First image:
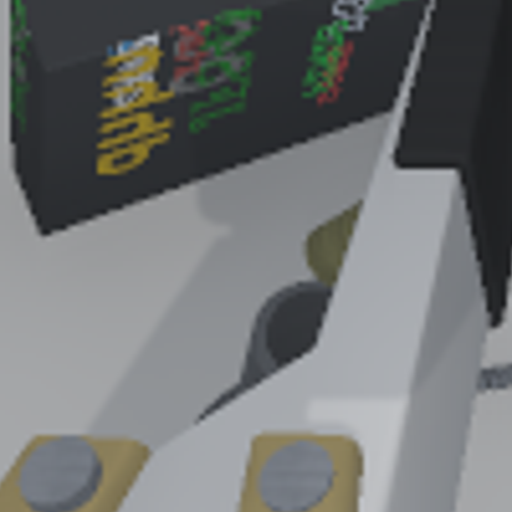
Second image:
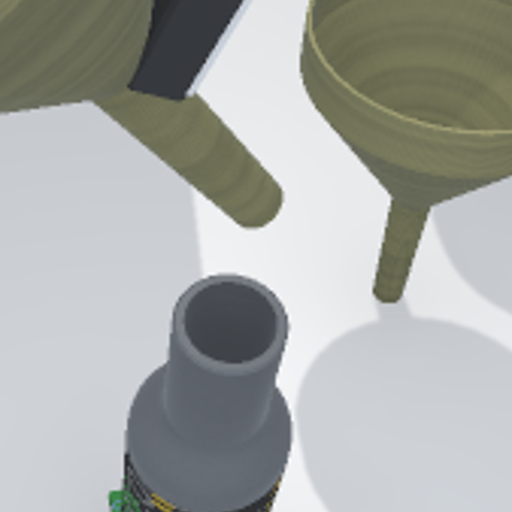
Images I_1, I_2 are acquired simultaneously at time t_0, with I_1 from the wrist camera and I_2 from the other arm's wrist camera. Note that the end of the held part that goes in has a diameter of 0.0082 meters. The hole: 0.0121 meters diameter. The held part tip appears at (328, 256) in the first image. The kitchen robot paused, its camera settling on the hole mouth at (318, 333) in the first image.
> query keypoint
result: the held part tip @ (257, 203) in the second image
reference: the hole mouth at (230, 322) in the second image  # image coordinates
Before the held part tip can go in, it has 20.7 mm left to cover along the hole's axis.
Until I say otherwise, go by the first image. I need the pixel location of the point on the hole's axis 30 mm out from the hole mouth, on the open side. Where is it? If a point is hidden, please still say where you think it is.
(364, 179)

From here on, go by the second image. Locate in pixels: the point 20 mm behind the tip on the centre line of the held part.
(168, 117)

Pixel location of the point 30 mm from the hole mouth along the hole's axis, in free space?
(258, 180)

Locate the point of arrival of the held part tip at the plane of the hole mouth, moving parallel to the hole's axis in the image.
(238, 296)

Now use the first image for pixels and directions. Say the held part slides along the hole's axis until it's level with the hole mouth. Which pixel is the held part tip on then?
(298, 359)

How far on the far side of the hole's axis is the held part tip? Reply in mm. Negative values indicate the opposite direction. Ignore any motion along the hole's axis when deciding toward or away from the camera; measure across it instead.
-3.7

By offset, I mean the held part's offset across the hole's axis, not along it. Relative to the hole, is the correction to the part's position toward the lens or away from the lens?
Away from the lens

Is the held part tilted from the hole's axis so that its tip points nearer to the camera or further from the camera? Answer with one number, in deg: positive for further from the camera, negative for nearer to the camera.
-3

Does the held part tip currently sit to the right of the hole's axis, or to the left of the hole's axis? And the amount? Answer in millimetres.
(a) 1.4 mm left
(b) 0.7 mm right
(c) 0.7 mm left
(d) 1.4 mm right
a
